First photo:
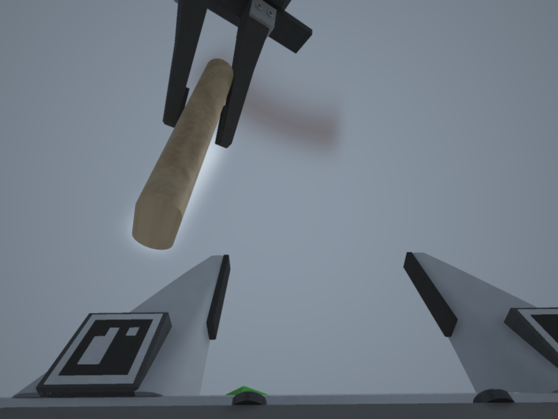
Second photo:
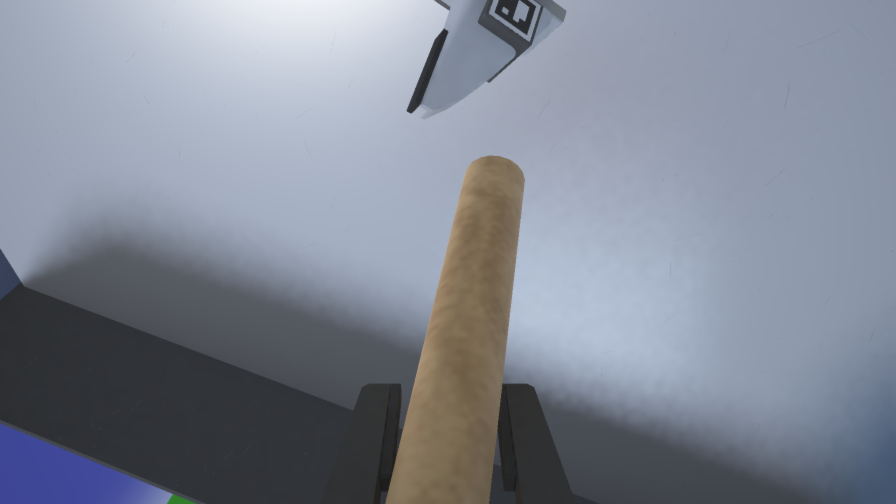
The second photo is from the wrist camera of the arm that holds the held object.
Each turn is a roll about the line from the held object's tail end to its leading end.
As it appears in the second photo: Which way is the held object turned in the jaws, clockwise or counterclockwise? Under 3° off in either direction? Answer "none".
clockwise

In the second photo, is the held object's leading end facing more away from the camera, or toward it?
away
